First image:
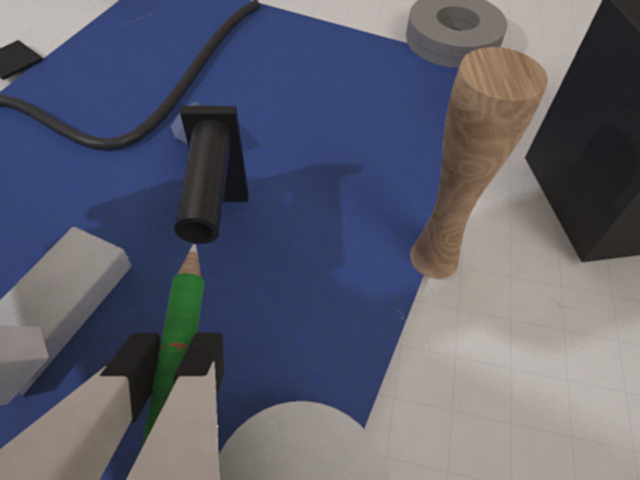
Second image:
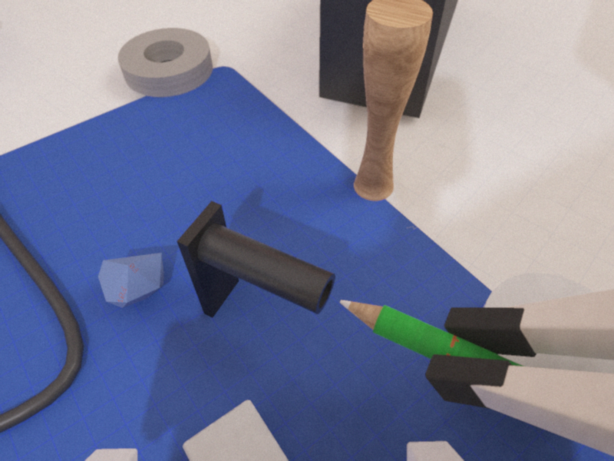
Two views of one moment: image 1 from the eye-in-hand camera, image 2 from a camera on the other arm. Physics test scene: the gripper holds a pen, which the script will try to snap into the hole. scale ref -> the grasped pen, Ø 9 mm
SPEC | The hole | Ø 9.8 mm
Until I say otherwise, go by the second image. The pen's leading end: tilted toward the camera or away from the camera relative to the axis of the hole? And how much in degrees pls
0°
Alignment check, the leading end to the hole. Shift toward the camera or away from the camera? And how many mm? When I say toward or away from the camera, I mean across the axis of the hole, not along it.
0 mm
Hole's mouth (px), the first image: (196, 231)
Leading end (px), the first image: (194, 245)
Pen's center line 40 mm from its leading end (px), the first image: (173, 371)
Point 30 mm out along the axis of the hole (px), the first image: (183, 318)
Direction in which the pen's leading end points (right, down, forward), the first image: [-0.01, -0.81, 0.58]
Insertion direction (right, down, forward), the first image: [-0.02, -0.81, 0.58]
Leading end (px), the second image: (340, 301)
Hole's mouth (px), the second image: (325, 293)
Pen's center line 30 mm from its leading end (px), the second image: (434, 343)
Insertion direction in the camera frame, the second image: [-0.89, -0.36, 0.29]
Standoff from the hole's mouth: 5 mm
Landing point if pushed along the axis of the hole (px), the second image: (325, 294)
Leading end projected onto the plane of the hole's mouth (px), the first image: (196, 232)
